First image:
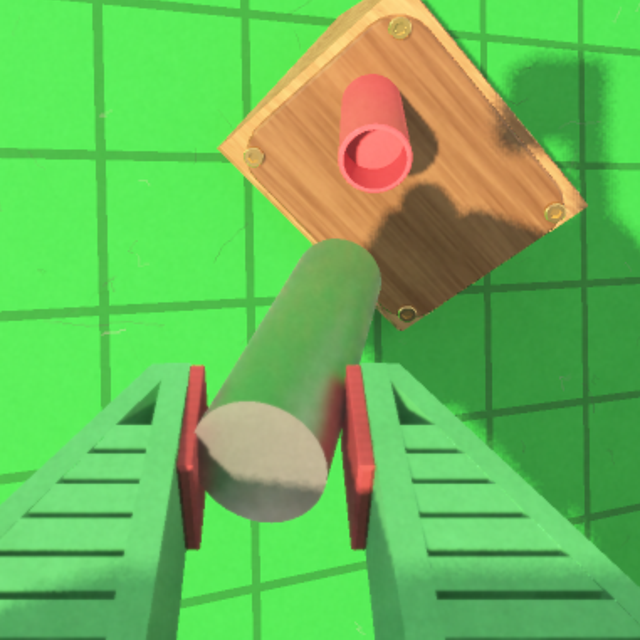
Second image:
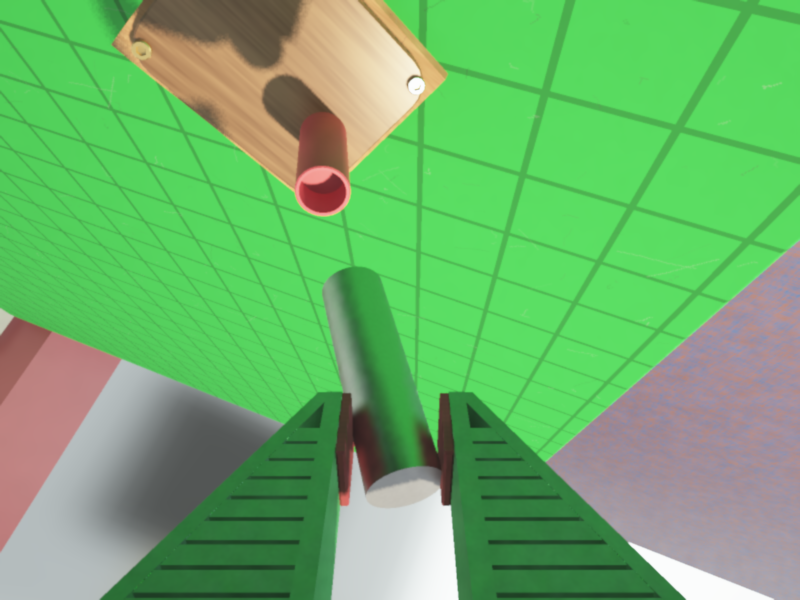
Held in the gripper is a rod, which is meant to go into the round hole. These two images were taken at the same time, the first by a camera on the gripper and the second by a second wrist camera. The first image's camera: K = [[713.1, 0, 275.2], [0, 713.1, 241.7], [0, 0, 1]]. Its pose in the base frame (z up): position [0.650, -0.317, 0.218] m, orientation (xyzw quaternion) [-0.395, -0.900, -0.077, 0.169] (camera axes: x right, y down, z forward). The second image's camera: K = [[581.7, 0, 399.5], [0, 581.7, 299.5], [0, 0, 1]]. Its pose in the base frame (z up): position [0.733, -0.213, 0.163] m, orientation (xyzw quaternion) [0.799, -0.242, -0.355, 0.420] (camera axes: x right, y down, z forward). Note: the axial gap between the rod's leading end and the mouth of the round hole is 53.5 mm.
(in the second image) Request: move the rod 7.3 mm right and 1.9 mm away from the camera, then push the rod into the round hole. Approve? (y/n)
No. That move goes the wrong way. Tilt the rod's back end 9° left and 8° towards the camera, pivoting on its leading end. Shift the rod 7.3 mm left and 1.9 mm away from the camera. Then guide it straight in.
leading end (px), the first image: (337, 279)
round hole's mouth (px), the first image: (375, 159)
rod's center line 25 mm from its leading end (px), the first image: (308, 346)
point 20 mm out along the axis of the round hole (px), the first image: (377, 193)
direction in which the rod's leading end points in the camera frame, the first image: [0.24, -0.32, 0.92]
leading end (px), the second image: (352, 289)
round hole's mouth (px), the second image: (322, 192)
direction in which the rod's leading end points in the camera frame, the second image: [-0.24, -0.70, 0.67]
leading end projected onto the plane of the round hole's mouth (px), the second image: (346, 186)
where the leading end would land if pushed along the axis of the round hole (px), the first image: (343, 165)
